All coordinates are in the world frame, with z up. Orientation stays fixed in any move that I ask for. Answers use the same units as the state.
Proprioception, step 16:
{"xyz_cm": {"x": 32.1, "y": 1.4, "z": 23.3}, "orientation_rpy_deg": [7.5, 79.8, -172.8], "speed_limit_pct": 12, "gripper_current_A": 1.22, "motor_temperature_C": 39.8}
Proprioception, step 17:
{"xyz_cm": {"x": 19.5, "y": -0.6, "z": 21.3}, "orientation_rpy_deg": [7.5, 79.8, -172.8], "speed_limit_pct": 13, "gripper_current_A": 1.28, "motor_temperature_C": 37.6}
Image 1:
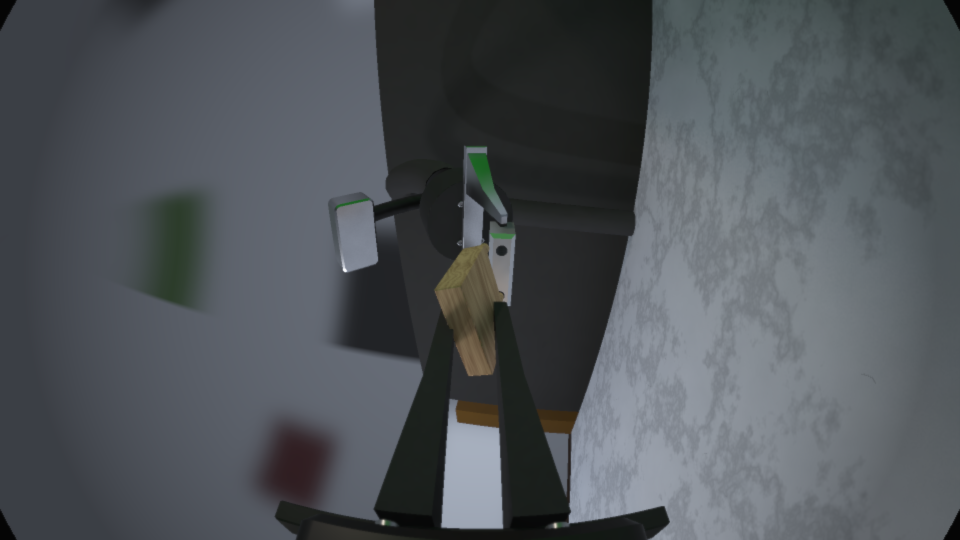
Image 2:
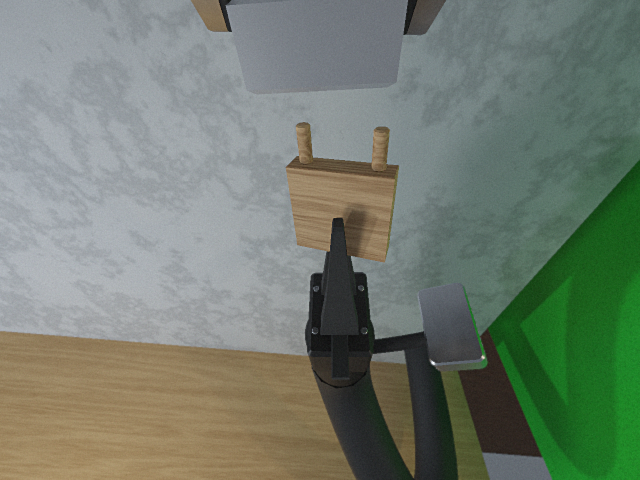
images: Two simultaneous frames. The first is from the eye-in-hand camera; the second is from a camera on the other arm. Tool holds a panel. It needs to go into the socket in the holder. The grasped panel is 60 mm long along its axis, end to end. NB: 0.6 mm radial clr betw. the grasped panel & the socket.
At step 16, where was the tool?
{"x": 32.1, "y": 1.4, "z": 23.3}
